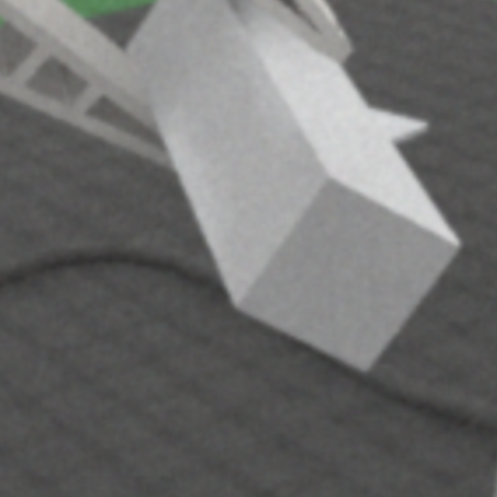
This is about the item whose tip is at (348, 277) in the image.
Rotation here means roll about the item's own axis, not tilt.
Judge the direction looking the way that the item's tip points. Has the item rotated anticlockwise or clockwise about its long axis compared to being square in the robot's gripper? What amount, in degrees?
9.0° clockwise
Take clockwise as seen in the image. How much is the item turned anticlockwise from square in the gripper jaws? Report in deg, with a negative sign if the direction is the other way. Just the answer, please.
9.0
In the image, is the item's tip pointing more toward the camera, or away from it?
Toward
